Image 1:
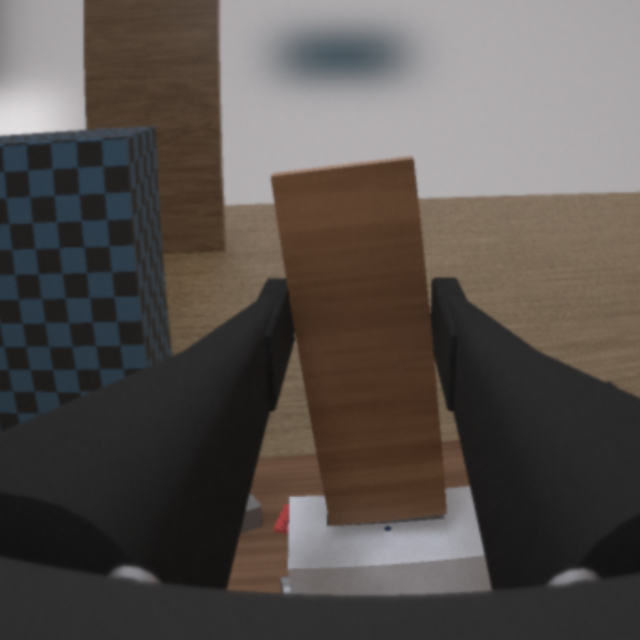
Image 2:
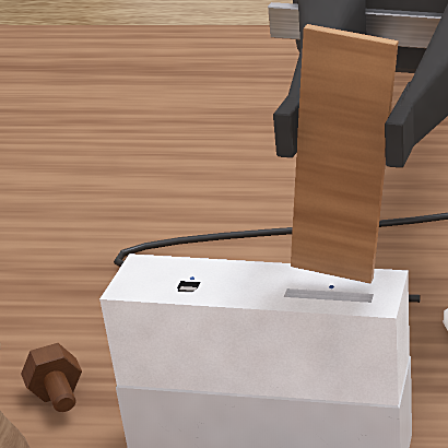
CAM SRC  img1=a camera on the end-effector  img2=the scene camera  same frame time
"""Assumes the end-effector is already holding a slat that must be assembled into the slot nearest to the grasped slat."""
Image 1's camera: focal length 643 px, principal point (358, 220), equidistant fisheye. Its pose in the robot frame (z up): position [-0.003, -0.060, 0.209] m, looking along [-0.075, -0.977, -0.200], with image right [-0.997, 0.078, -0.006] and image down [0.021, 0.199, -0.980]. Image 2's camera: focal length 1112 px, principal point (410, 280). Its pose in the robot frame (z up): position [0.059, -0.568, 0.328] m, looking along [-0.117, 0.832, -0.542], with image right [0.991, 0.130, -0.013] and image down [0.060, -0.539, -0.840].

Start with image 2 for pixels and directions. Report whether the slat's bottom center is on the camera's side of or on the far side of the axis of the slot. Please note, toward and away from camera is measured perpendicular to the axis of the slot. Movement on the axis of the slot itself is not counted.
Far side
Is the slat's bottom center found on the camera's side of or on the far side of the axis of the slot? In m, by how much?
Far side, 0.0071 m
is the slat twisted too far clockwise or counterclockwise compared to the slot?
clockwise
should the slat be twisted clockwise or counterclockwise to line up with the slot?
counterclockwise
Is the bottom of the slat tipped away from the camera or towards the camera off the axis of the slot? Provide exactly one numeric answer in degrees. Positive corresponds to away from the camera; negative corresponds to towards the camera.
1
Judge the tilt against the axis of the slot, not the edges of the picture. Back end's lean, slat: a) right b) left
a
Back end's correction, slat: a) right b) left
b
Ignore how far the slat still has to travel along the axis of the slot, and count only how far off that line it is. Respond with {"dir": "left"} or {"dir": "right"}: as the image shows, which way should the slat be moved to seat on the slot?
{"dir": "left"}
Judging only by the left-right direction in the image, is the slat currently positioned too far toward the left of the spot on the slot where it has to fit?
No
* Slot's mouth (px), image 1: (385, 517)
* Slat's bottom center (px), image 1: (388, 516)
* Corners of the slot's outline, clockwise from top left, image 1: (326, 513), (441, 506), (445, 518), (327, 526)
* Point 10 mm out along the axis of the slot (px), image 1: (386, 490)
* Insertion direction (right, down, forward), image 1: [0.01, 0.98, 0.20]
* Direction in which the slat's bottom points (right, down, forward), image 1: [0.12, 0.97, 0.21]
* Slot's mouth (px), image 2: (328, 295)
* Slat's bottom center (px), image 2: (331, 272)
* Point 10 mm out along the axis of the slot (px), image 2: (327, 273)
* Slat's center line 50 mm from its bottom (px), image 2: (340, 159)
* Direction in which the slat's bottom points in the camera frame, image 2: [-0.11, 0.83, 0.55]
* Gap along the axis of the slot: 0.0058 m
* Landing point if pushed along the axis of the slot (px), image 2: (332, 285)
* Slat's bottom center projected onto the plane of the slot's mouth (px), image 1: (388, 532)
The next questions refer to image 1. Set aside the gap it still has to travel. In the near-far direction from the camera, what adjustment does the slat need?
Move it farther from the camera.
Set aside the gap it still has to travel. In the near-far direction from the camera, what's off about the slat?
It's too near the camera.
